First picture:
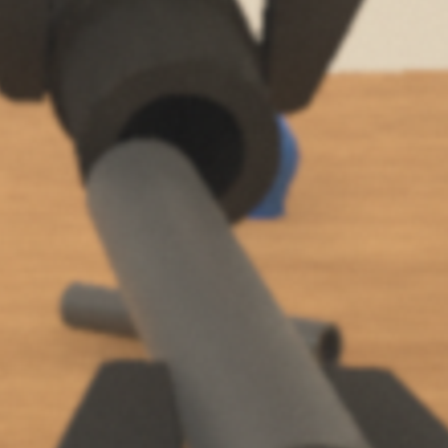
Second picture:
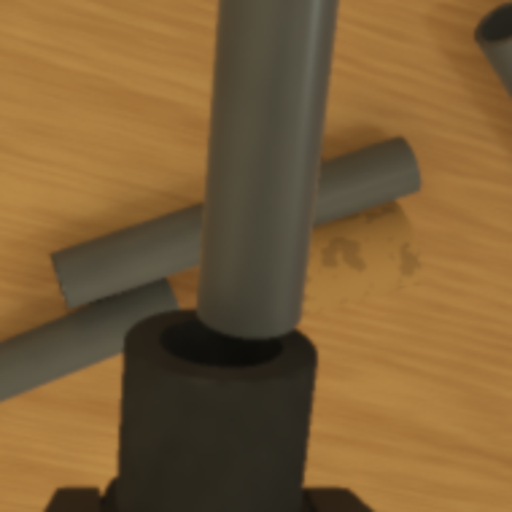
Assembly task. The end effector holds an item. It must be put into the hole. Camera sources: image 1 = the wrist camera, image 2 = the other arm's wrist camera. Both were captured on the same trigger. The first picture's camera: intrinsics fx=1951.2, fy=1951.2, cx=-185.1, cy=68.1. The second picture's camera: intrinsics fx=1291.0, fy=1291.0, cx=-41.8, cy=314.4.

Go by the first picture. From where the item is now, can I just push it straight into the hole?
Not yet. Swing the item's rear end 4.2 degrees left and 6.5 degrees to the far side, pivoting on its tip. Move the item 4.8 mm right and 2.3 mm to the near side. Then push it straight in.
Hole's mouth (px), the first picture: [180, 153]
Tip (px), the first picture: [142, 194]
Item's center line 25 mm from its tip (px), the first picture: [186, 279]
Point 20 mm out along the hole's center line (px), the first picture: [209, 241]
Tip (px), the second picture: [248, 311]
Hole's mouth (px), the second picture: [220, 342]
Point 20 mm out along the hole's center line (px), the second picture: [235, 165]
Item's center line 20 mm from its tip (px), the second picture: [264, 145]
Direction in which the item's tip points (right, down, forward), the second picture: [0.03, 0.87, 0.50]
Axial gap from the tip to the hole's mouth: 2.1 mm
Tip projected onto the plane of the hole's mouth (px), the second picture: [246, 328]
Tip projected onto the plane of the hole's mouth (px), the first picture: [139, 186]
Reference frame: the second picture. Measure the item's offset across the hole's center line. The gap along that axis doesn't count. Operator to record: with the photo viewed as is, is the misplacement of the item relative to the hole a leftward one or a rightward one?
Rightward
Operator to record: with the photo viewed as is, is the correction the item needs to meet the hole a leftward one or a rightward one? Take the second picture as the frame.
Leftward
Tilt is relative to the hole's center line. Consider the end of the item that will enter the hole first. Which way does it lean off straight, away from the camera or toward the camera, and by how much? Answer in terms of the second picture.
Away from the camera, 7.7°
